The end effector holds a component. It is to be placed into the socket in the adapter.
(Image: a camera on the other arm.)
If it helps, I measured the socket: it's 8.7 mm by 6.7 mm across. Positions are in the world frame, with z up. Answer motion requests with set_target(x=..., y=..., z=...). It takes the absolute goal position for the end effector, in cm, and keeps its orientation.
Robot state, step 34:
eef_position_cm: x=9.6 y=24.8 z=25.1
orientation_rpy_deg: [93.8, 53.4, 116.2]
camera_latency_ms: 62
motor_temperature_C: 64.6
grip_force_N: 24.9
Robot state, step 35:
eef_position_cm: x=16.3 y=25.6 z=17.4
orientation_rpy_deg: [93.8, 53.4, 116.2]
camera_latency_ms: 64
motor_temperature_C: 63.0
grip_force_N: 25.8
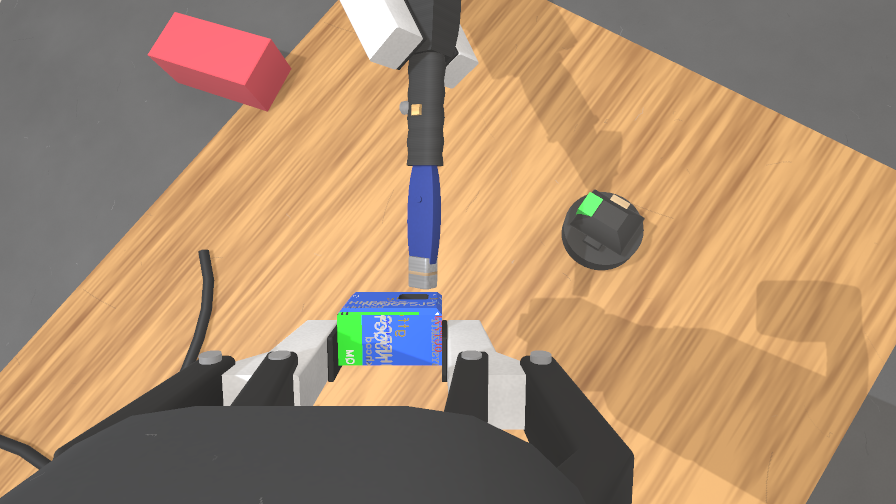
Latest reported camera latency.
64 ms
